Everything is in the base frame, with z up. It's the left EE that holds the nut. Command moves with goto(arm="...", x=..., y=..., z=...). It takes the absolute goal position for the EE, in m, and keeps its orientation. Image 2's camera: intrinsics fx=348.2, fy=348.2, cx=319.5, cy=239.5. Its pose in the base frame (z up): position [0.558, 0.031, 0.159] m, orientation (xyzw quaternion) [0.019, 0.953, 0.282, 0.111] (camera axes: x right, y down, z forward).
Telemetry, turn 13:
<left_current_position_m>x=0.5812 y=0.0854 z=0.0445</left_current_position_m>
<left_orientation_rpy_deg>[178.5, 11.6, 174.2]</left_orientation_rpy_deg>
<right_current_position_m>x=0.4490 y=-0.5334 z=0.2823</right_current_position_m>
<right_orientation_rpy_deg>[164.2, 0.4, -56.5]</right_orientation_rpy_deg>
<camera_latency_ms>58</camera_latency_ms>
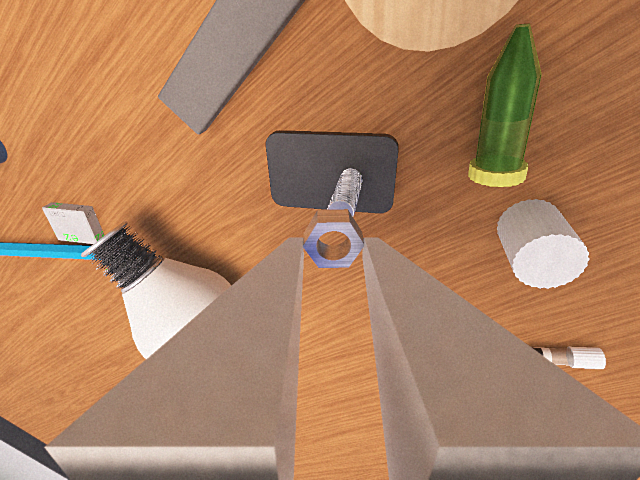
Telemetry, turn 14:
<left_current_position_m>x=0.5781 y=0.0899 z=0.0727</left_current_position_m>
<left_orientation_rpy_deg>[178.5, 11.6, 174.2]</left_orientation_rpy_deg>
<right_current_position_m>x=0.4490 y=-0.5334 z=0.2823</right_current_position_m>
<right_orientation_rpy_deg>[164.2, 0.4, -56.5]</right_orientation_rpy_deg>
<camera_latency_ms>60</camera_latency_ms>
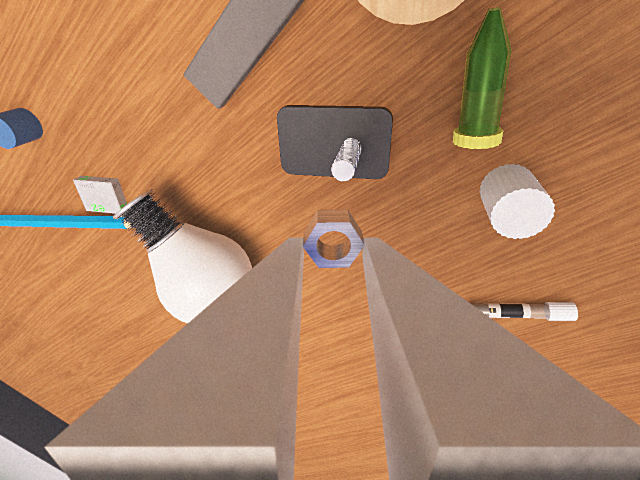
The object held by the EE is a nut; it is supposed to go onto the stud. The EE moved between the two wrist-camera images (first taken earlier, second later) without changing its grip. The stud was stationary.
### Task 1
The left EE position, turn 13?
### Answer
x=0.5812 y=0.0854 z=0.0445
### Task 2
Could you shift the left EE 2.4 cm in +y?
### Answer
goto(arm="left", x=0.5781, y=0.1139, z=0.0727)
